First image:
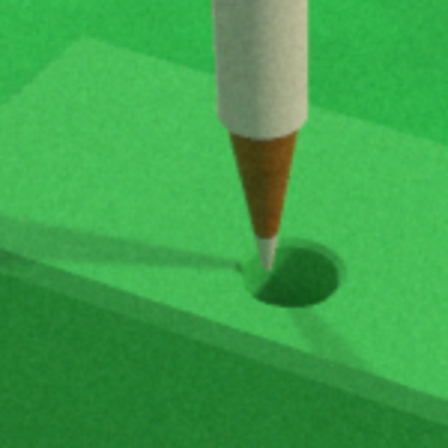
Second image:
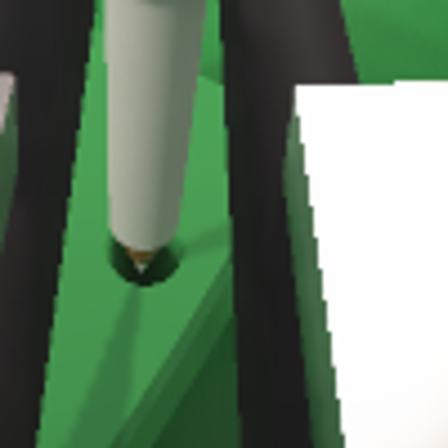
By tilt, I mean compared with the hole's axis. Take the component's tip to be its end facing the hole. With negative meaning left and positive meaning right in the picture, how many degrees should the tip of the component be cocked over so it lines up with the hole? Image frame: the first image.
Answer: -2°

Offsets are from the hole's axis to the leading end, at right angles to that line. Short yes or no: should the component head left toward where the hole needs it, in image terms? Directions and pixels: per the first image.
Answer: No

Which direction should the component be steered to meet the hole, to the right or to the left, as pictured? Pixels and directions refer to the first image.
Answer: It should be steered to the right.
